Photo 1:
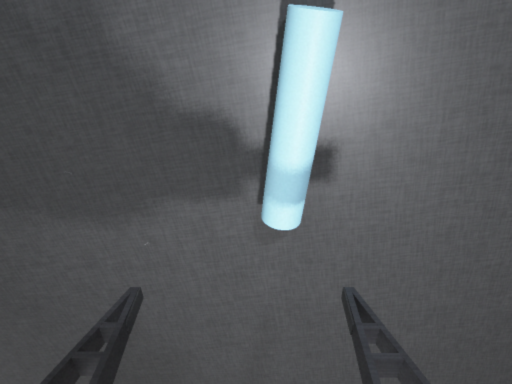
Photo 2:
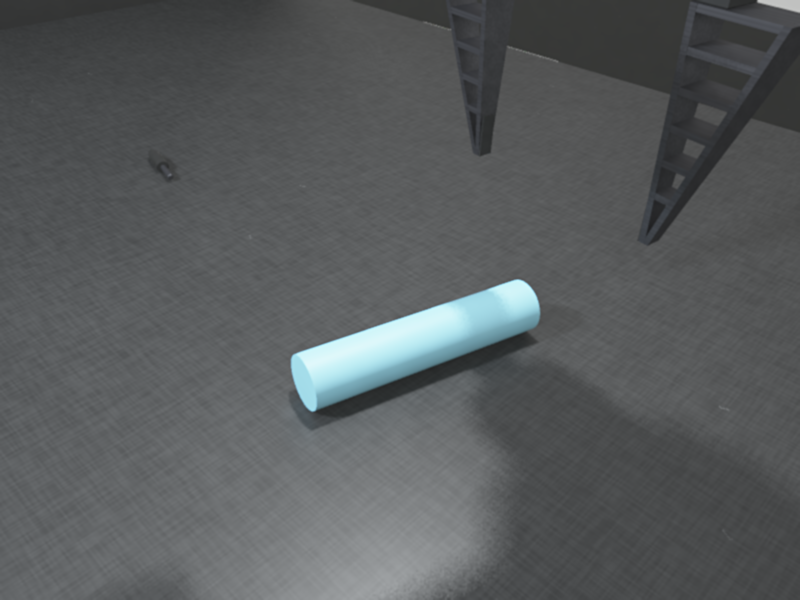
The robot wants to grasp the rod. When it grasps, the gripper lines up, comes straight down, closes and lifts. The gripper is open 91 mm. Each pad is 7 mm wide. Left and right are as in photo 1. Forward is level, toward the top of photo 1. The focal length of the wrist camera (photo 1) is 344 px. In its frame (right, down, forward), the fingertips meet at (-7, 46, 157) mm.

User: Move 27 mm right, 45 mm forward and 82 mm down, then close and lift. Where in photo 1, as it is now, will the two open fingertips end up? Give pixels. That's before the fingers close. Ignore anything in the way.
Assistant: (215, 132) and (370, 131)

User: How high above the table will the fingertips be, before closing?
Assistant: 11 mm

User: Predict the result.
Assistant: It's held firmly, and lifts cleanly.
